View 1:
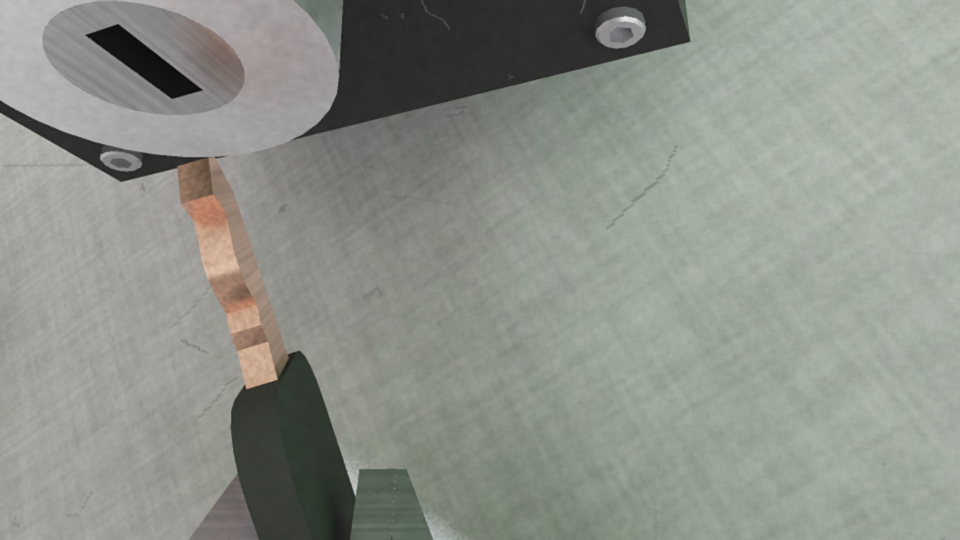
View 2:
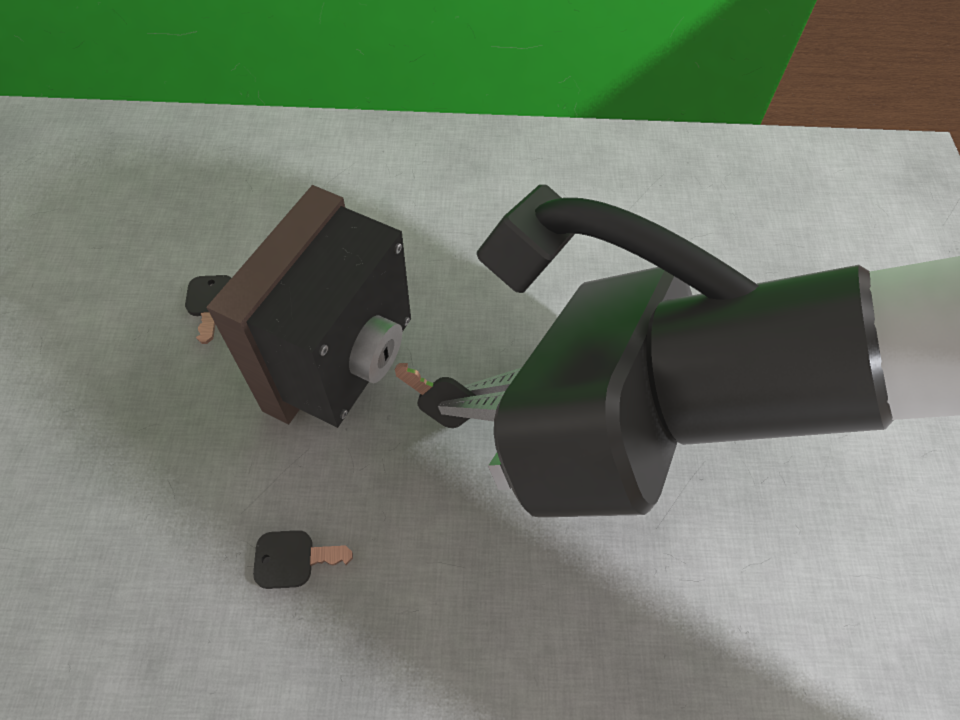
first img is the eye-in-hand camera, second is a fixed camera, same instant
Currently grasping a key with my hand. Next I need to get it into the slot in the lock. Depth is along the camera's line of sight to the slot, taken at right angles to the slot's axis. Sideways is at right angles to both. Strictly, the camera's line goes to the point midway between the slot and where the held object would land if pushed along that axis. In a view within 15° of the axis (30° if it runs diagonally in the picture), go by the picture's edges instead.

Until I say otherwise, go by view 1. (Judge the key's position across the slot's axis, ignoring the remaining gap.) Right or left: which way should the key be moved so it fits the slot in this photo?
left
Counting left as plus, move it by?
4.6 mm
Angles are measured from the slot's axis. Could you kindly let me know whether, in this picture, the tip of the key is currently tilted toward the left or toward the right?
The tip is tilted toward the left.
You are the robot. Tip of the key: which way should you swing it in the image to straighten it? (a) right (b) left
a
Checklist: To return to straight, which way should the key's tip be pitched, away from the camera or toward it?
The tip should be pitched 23° away from the camera.
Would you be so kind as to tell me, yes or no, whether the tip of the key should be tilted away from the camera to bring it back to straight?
Yes
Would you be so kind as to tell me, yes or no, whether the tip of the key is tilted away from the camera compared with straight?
No
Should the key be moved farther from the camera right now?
No
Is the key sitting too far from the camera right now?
Yes
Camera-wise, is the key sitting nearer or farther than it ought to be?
farther
